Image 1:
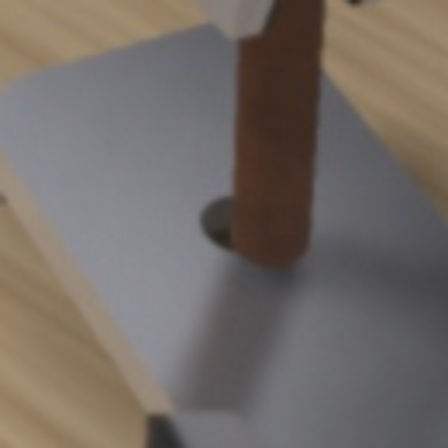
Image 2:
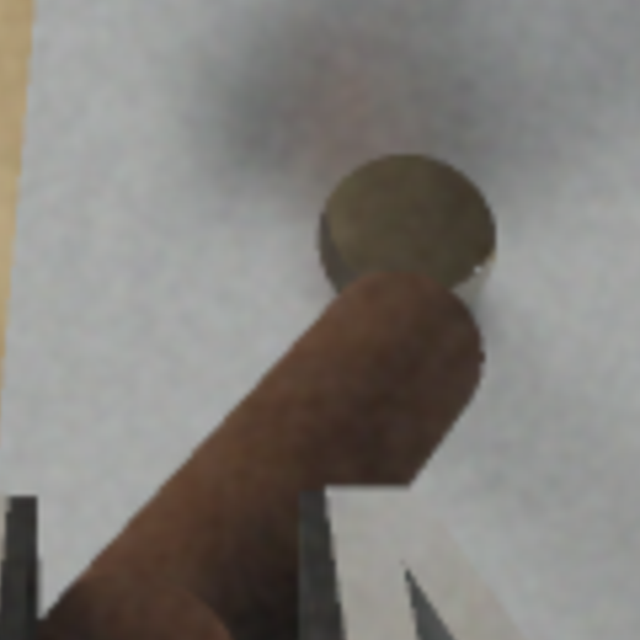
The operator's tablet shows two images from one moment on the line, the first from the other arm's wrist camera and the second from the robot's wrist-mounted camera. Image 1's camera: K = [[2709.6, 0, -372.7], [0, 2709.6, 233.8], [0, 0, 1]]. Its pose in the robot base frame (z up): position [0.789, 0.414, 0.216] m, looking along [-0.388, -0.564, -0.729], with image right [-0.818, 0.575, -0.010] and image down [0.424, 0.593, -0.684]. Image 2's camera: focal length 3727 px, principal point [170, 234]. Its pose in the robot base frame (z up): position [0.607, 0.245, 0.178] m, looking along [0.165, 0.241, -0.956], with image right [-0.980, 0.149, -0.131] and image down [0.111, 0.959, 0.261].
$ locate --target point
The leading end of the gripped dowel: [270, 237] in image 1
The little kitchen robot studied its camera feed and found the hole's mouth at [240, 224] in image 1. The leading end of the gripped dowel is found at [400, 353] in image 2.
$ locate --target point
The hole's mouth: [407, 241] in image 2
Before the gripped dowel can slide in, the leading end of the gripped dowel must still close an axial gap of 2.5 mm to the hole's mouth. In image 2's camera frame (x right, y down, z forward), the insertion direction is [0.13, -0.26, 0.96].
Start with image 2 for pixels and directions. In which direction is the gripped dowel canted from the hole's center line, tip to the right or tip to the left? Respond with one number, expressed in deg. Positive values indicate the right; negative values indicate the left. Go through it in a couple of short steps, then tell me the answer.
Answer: Tip at [400, 353]
30 mm back along its center line: [238, 552]
If it were straight, that would be at [344, 577]
The difference has a component of 109.3 px to the left
At about 25.6 px/mm, that's 109.3 / 25.6 = 4.3 mm
Its back end leans asin(4.3 / 30) = 8° that way, so its tip points to the right
Answer: 8
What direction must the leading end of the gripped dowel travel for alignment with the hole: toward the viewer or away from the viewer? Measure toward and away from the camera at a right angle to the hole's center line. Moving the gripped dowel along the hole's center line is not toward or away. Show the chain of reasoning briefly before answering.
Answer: Image 2: tip at [400, 353], hole at [407, 241]
Image 1: tip at [270, 237], hole at [240, 224]
Let g be the gap along the axis, d the offset away from image 2's camera, and s the offset to the right in image 2
s ≈ 1.0 mm
In image 2 it looks 5.1 mm out along the axis: 0.27 g + 0.96 d - 0.01 s = 5.1
In image 1 it looks -0.7 mm out along the axis: 0.7 g - 0.61 d + 0.37 s = -0.7
Solving: g = 2.5 mm, d = 4.6 mm
Answer: toward
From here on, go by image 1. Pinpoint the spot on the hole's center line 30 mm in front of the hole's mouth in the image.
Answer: [288, 12]
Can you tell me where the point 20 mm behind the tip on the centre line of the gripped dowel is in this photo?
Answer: [277, 106]
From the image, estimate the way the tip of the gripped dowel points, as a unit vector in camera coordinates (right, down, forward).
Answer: [0.15, 0.65, 0.75]
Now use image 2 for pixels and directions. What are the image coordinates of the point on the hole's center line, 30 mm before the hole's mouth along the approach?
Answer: [353, 441]
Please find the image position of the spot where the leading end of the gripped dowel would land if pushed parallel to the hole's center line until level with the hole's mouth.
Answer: [404, 337]
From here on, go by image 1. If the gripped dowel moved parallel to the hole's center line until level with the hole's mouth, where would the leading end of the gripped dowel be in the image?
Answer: [266, 254]
